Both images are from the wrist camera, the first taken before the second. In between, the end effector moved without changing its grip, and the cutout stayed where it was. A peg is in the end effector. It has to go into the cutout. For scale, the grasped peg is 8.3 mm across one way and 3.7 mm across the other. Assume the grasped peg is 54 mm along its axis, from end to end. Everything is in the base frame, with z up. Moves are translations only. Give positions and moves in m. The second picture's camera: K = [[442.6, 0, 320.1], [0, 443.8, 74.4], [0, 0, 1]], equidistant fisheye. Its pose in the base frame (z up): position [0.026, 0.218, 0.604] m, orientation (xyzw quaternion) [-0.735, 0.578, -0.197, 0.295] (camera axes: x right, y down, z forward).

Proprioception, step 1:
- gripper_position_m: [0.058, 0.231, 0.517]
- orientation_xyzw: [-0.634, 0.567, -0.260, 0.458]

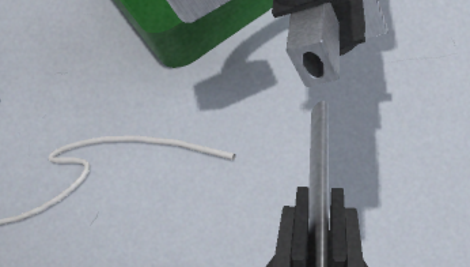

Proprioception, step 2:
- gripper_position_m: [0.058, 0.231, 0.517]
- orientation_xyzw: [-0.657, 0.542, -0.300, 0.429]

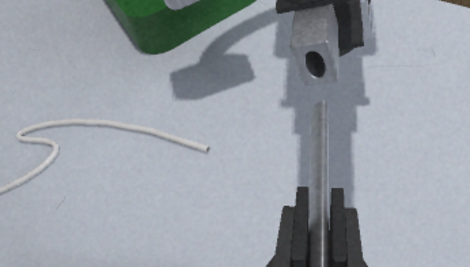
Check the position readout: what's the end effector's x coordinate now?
0.058

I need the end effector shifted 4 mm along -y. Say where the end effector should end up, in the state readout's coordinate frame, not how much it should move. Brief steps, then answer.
Now at [0.058, 0.231, 0.517]
Move by [0.000, -0.004, 0.000]
x: 0.058 + 0.000 = 0.058
y: 0.231 - 0.004 = 0.227
z: 0.517 + 0.000 = 0.517
=> [0.058, 0.227, 0.517]
